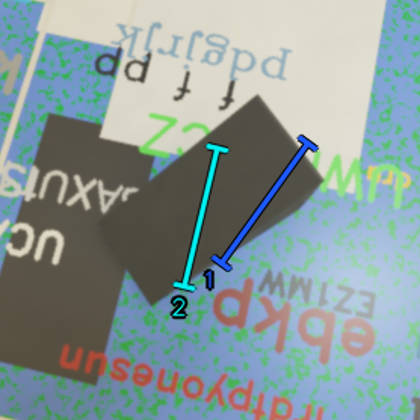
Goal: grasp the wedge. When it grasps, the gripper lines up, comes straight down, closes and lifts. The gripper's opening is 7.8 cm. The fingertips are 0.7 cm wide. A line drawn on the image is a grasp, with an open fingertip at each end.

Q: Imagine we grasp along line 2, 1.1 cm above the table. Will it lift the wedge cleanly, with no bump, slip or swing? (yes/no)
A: no
